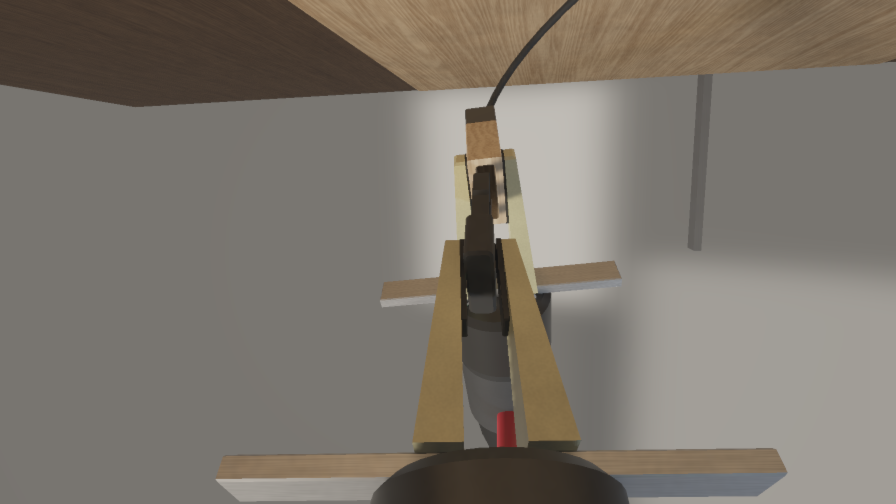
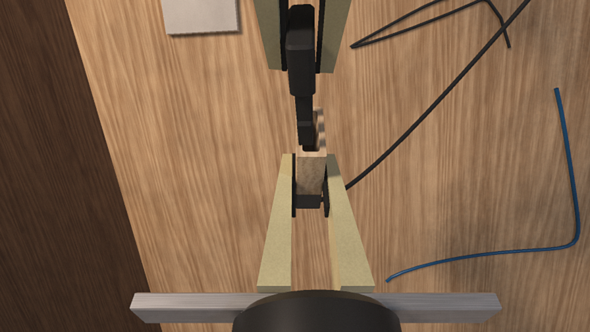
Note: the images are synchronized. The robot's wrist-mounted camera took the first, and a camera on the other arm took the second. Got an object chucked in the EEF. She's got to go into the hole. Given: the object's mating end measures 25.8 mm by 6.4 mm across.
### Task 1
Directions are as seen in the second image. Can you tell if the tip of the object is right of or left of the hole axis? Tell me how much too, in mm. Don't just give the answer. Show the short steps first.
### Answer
Tip at (306,126), hole at (310,130)
Gap along the axis ≈ 2.1 mm
Pushed straight in, it lands at (306,129)
Its miss has a component of 4.2 px left
Scale that way ≈ 2.15 px/mm
Offset = 4.2 / 2.15 = 2.0 mm
So: left, 2.0 mm
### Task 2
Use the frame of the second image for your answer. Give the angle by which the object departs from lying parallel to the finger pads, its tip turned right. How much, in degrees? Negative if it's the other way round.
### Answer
4
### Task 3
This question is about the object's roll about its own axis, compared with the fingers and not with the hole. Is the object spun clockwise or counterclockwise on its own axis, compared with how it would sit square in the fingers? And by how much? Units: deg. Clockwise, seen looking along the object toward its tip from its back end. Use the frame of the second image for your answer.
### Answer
counterclockwise, 4°
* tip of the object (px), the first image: (483,197)
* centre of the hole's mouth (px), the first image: (487,193)
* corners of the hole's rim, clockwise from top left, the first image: (474,166), (494,163), (499,218), (481,220)
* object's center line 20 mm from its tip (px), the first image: (482,229)
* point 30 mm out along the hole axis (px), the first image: (492,242)
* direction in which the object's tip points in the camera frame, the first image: [0.07, -0.68, 0.73]
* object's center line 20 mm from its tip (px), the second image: (304,91)
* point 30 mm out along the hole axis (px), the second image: (313,74)
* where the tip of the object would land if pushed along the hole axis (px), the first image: (482,194)
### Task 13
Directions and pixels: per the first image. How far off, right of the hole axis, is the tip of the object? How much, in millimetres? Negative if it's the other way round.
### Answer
-2.0
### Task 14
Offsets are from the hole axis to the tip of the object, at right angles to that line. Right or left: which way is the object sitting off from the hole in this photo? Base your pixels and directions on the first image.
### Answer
left
